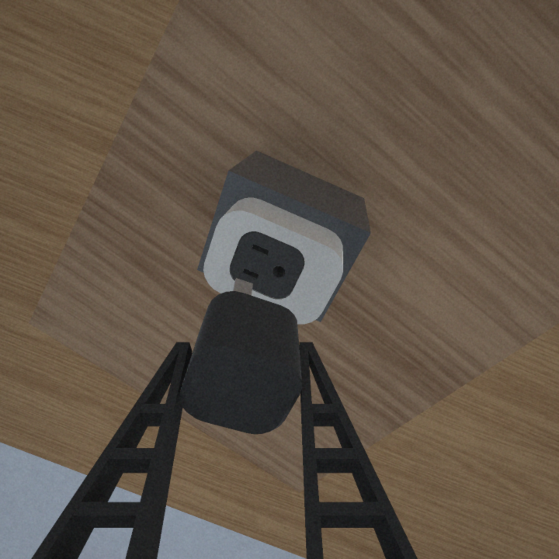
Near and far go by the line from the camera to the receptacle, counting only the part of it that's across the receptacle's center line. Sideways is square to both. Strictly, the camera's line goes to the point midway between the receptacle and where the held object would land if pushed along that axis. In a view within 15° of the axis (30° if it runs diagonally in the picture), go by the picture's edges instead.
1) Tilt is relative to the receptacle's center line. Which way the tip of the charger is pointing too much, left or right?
It points too much to the left.

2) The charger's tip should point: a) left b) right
b

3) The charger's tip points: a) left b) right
a
